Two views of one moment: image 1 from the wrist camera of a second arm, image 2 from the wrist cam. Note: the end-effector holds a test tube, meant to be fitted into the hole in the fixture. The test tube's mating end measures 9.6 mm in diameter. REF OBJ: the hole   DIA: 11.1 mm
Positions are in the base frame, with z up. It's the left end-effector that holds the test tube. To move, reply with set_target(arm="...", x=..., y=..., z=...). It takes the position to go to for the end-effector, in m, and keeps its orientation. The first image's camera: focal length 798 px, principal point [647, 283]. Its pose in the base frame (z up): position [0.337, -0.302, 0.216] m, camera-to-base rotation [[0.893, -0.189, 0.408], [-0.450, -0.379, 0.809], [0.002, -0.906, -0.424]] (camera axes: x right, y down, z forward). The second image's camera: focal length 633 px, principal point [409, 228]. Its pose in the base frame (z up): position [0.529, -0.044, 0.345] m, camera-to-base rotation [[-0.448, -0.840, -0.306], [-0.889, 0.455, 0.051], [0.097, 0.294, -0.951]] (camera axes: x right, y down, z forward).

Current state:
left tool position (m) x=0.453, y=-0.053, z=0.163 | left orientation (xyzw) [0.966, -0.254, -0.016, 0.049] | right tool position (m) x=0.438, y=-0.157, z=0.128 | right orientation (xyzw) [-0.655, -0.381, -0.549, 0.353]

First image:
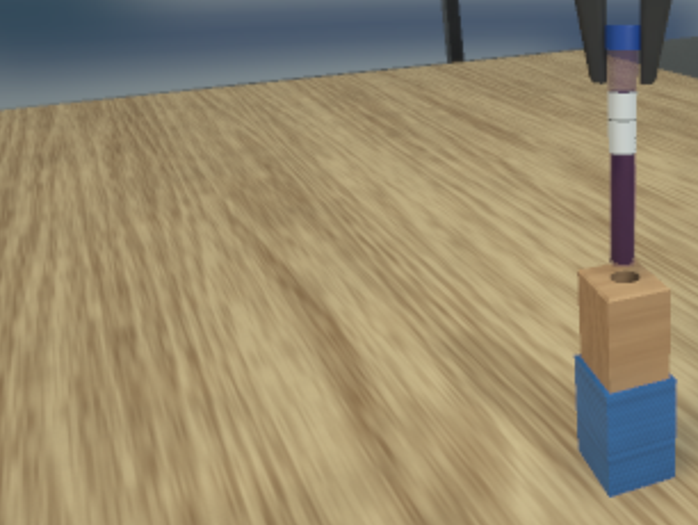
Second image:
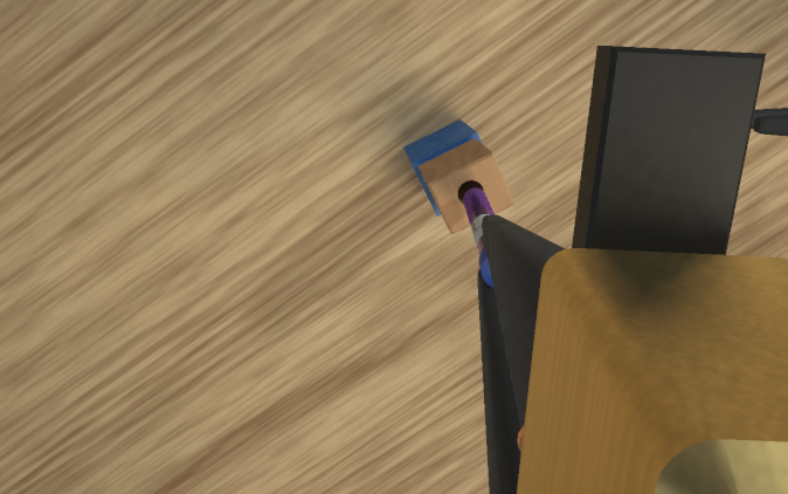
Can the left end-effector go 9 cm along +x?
set_target(arm="left", x=0.543, y=-0.053, z=0.163)

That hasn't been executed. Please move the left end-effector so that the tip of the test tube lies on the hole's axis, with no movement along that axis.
set_target(arm="left", x=0.454, y=-0.053, z=0.163)
